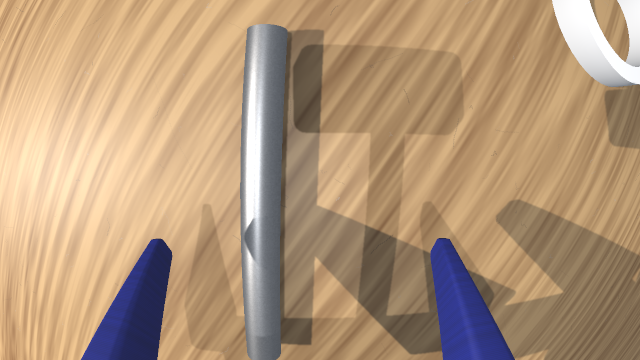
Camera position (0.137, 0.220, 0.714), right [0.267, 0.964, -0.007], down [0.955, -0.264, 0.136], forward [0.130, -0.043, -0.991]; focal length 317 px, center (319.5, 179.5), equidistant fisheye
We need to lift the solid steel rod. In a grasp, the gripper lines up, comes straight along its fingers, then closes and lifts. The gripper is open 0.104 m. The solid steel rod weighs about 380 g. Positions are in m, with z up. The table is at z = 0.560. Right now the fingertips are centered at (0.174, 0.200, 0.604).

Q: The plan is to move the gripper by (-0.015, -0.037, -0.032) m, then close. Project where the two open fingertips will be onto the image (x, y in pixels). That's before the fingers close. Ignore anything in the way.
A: (130, 211) and (328, 213)

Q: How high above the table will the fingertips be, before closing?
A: 0.012 m

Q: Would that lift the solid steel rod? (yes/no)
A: yes
